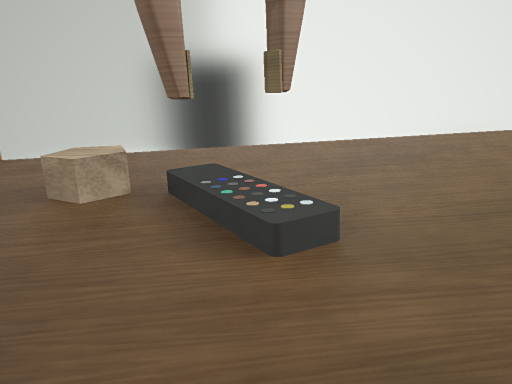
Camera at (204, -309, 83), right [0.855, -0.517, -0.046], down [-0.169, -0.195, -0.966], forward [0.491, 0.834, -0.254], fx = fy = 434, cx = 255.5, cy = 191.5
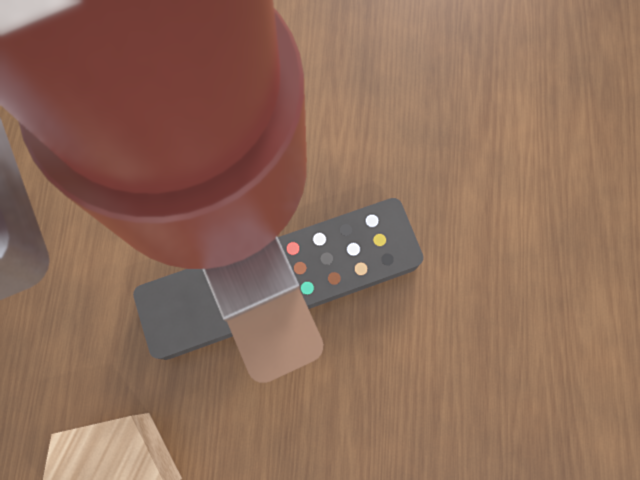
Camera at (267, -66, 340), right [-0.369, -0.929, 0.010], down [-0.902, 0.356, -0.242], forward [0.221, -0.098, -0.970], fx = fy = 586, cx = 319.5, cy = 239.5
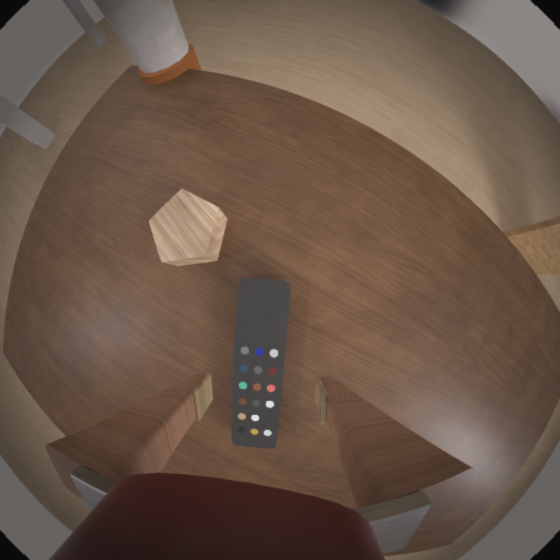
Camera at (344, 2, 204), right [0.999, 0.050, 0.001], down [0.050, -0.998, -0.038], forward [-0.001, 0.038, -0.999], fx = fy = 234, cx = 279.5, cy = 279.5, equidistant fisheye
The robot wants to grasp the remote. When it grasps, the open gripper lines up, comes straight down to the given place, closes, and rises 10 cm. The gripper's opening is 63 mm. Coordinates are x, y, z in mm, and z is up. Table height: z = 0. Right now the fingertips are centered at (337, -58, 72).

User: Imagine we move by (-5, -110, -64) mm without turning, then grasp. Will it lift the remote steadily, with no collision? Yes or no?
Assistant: No

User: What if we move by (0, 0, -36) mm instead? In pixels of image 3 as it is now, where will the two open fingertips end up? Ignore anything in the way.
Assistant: (224, 368) and (308, 369)

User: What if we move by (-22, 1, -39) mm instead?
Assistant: (199, 362) and (279, 365)
